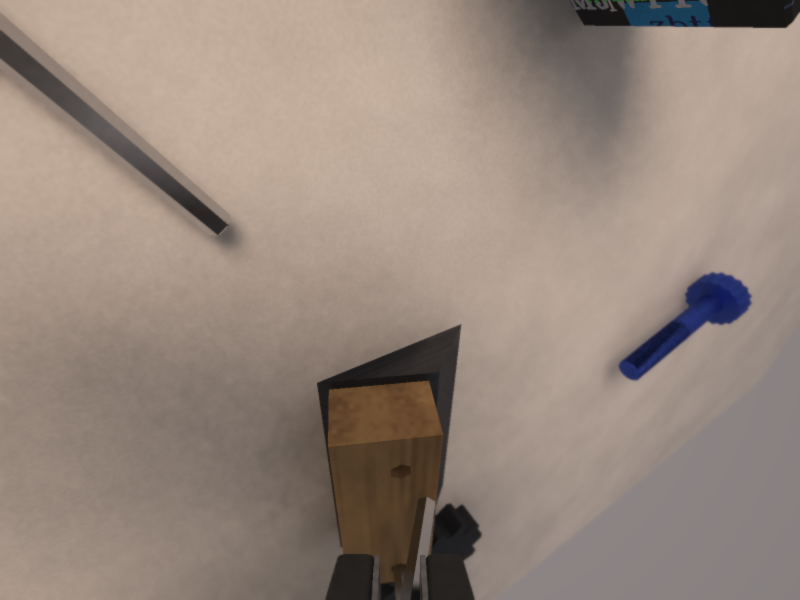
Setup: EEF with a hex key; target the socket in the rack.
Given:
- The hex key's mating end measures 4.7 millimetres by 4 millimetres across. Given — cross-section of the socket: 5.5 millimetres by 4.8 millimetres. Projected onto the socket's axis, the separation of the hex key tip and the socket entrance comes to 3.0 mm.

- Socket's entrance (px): (401, 471)
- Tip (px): (426, 503)
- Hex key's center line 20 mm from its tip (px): (413, 586)
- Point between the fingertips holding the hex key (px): (399, 597)
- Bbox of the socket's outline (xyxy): [391, 464, 412, 478]
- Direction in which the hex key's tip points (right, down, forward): [0.19, -0.35, 0.92]
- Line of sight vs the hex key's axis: 47°
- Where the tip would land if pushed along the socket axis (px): (424, 491)

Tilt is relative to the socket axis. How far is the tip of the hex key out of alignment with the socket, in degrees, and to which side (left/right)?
16 degrees, right

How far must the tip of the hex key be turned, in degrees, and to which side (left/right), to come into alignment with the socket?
16 degrees, left

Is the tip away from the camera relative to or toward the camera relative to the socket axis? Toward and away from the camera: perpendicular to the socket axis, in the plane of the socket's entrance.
Away

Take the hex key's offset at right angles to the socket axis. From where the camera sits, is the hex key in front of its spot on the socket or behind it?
behind

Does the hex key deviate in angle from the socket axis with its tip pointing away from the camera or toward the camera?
Away

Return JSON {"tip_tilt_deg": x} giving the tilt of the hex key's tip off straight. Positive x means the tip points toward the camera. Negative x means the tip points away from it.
{"tip_tilt_deg": -16}
